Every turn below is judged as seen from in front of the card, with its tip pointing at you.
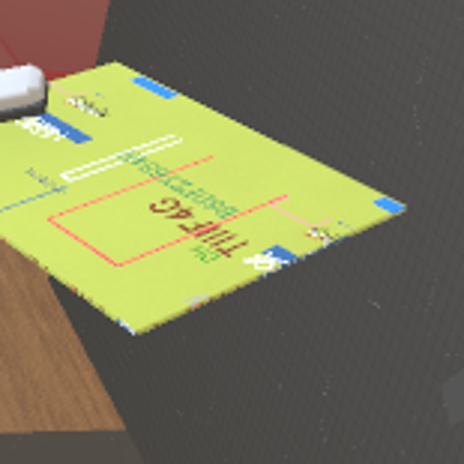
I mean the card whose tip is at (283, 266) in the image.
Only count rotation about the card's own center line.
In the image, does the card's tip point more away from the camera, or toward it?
toward

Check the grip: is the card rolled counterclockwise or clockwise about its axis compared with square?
clockwise
